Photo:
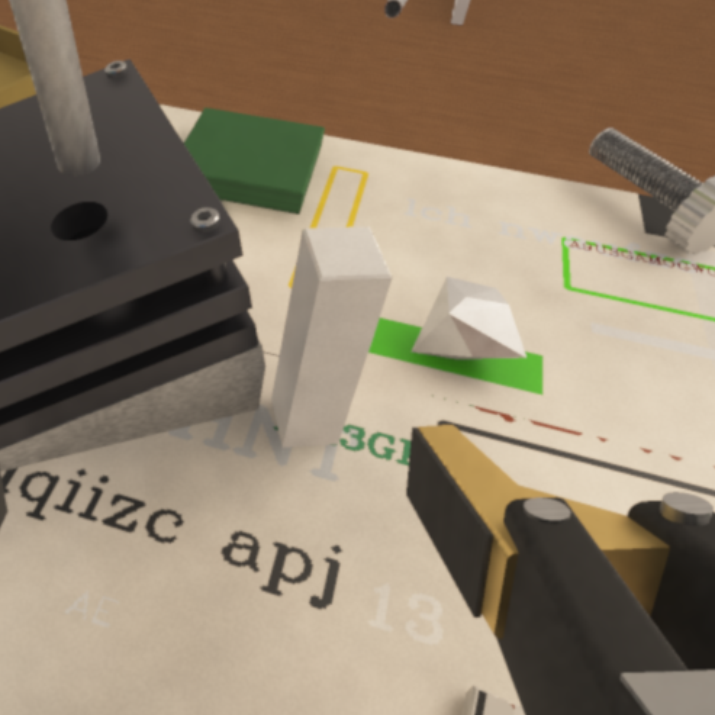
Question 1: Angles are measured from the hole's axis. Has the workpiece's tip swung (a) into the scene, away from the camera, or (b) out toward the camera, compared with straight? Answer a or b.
a
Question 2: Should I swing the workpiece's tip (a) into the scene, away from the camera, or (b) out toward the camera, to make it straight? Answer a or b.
b
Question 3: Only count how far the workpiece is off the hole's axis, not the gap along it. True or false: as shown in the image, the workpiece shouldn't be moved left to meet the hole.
False
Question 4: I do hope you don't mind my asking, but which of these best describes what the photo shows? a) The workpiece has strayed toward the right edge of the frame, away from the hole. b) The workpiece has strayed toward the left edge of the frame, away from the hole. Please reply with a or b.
a
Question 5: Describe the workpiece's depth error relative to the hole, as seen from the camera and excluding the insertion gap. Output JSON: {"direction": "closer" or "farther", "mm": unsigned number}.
{"direction": "farther", "mm": 6.1}
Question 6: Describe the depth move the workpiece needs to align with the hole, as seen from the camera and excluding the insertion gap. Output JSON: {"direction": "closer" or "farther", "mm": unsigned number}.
{"direction": "closer", "mm": 6.1}
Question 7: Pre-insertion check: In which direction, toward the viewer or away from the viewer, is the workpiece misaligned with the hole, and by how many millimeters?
Away from the viewer, 6.1 mm
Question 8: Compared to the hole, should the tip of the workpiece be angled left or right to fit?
Right.
